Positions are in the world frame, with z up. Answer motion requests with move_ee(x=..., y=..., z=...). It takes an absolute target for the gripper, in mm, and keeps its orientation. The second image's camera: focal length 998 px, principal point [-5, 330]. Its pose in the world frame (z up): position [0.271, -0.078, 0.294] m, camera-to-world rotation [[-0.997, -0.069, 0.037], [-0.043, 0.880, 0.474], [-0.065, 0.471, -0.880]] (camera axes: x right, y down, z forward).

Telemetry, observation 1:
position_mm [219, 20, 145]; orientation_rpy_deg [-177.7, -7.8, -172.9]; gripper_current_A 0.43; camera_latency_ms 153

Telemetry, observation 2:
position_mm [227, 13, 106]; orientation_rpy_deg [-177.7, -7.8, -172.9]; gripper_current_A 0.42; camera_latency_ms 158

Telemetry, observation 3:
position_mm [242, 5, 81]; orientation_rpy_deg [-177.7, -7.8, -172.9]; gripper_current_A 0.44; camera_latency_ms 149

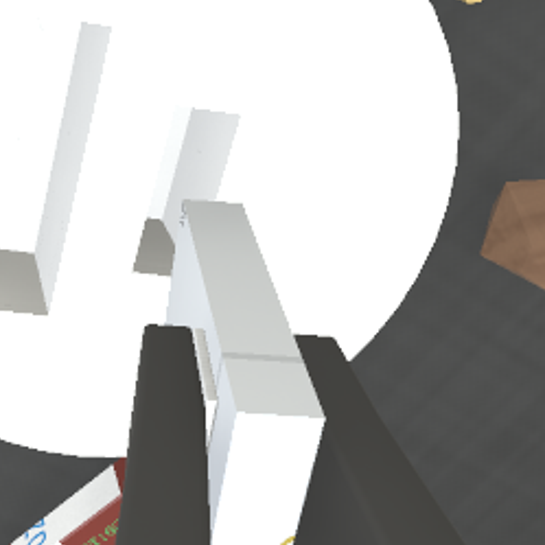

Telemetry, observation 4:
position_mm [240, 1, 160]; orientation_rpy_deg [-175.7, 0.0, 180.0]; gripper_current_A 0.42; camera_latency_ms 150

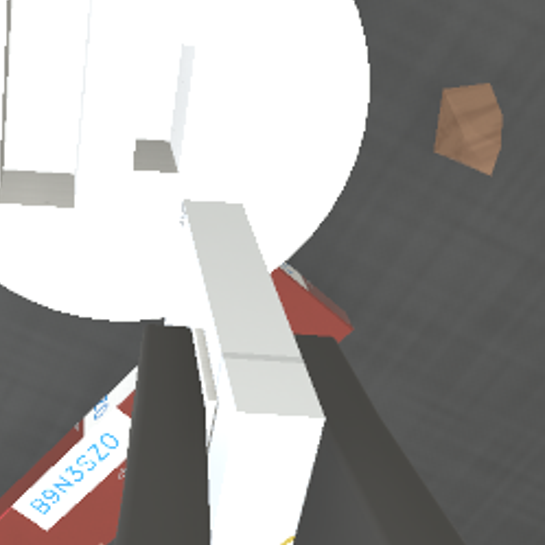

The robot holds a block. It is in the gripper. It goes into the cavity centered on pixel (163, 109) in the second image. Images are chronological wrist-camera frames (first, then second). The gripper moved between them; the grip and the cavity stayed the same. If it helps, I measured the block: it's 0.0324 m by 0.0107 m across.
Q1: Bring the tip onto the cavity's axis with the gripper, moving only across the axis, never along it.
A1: move_ee(x=240, y=-6, z=160)
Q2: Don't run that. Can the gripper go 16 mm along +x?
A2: move_ee(x=256, y=1, z=160)
